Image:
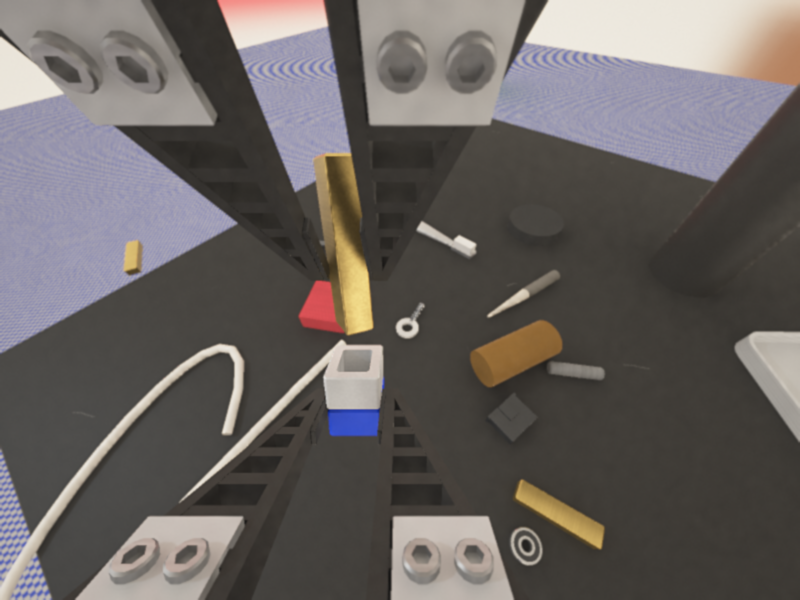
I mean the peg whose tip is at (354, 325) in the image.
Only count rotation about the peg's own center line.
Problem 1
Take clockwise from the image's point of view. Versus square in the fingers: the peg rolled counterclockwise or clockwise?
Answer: counterclockwise
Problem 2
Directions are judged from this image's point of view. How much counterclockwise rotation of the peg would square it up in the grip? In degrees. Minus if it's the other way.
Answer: -28
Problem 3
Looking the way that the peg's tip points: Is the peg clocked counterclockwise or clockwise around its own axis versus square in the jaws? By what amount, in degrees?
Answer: 28° counterclockwise
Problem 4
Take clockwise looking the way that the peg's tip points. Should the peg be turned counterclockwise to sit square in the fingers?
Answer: no
